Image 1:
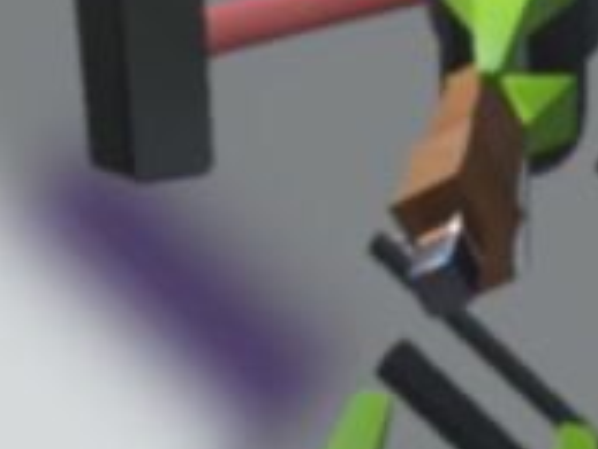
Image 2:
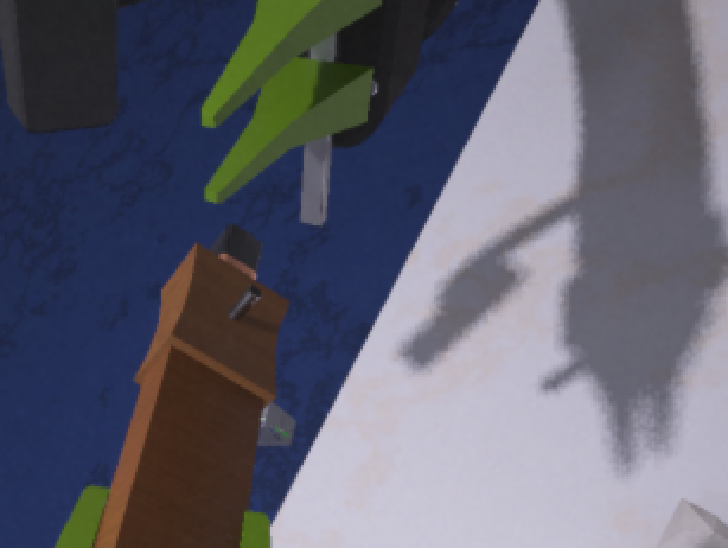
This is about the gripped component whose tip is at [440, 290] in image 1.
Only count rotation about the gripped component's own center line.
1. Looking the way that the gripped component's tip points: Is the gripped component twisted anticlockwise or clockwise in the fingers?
clockwise

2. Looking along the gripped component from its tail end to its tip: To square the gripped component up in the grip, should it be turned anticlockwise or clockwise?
anticlockwise

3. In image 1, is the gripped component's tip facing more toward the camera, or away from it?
toward

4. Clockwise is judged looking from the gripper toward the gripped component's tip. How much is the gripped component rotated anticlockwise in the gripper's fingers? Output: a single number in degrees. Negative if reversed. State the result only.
-27

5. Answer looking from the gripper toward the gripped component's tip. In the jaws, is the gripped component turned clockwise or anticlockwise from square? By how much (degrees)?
clockwise, 27°
